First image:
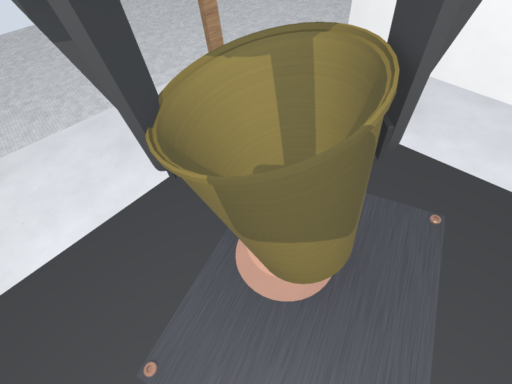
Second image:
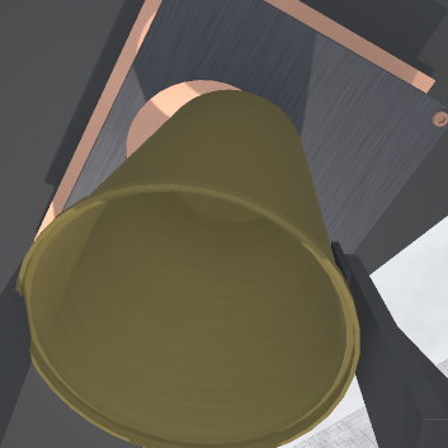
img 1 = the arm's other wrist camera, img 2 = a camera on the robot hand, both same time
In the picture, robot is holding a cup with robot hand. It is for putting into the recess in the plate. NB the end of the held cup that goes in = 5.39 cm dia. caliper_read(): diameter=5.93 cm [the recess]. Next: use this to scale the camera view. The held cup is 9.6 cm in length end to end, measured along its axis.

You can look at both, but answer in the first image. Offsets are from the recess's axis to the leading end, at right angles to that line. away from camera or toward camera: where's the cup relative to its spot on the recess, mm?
away from camera, 3.9 mm

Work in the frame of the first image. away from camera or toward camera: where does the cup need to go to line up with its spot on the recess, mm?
toward camera, 3.9 mm

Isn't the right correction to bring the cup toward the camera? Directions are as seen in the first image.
Yes

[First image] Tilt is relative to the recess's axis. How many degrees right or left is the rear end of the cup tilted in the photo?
10.8° left.

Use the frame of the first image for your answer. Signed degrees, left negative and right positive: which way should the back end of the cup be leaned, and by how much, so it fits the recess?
+10.8°

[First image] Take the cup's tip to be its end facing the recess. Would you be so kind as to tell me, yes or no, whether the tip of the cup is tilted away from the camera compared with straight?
Yes

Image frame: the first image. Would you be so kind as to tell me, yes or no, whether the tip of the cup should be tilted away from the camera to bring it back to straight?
No

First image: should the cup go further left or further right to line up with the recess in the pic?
further left

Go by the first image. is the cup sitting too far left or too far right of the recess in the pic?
too far right
